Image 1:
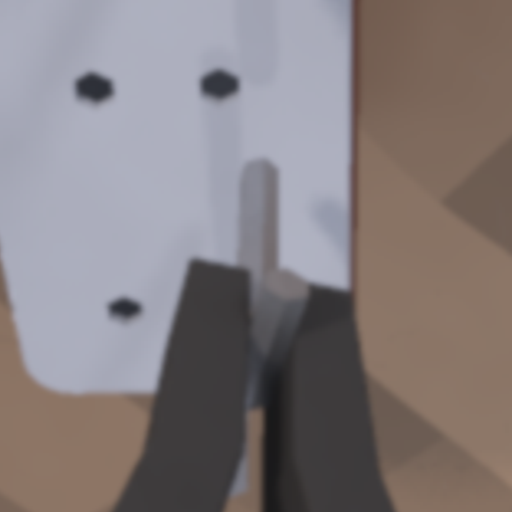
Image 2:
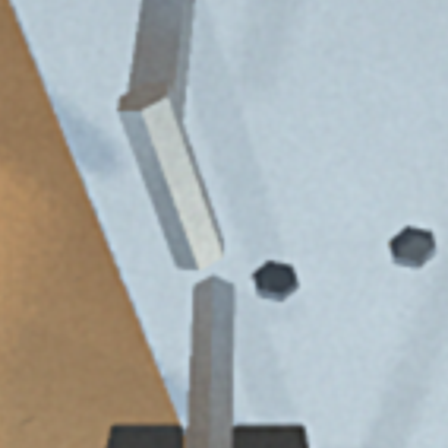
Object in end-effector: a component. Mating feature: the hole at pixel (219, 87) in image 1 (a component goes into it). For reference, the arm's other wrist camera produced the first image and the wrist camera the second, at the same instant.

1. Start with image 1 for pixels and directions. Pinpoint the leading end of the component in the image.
(260, 172)
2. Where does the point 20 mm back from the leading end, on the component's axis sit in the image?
(257, 270)
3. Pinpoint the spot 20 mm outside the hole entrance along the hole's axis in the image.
(214, 178)
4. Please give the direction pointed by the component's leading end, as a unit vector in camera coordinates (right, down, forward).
[0.00, -0.68, 0.73]
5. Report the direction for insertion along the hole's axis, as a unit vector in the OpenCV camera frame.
[-0.01, -0.69, 0.72]
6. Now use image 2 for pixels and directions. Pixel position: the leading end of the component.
(214, 292)
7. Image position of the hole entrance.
(275, 281)
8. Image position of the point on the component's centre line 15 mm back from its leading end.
(211, 376)
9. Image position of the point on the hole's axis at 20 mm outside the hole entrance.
(274, 385)
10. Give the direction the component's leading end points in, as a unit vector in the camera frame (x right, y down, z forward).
[0.00, -0.68, 0.73]
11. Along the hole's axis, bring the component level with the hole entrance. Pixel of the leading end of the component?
(216, 244)
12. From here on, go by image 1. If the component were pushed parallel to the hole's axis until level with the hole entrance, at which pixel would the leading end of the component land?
(260, 129)
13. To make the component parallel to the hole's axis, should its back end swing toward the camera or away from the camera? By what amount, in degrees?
Away, 1 degree
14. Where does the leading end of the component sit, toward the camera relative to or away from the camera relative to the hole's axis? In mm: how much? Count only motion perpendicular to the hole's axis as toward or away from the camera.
Away, 6.1 mm
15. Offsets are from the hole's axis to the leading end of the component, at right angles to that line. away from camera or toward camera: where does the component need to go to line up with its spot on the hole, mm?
toward camera, 6.1 mm
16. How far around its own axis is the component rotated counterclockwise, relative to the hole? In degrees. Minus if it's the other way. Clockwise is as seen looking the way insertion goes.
-16
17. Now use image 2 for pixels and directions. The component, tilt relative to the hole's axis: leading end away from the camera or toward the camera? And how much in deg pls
Toward, 1 degree
